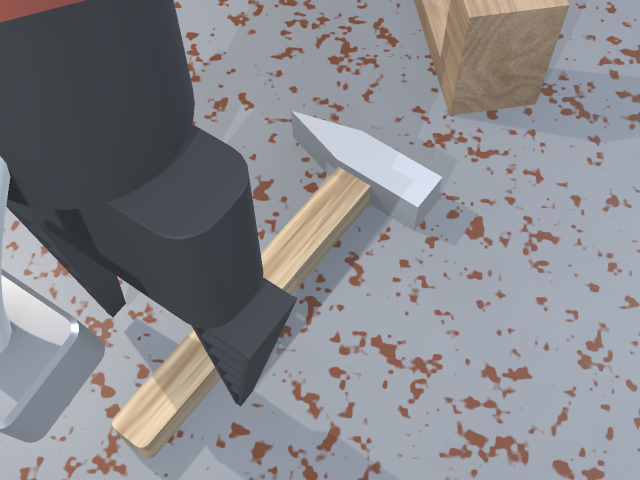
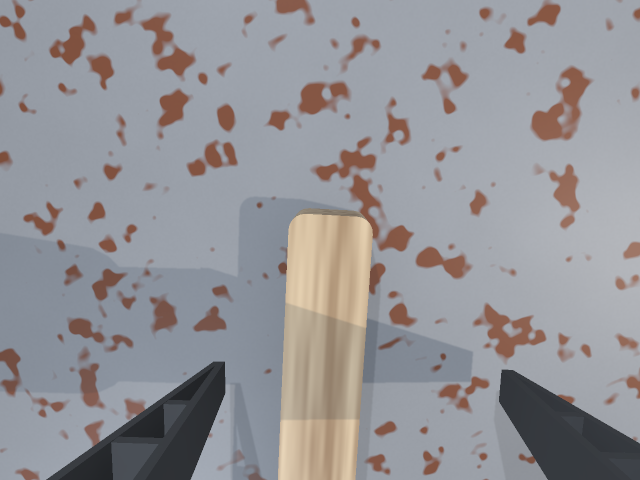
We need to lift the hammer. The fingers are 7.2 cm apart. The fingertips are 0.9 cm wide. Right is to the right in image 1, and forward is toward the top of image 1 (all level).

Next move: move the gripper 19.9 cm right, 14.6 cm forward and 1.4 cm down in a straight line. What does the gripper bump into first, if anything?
The hammer
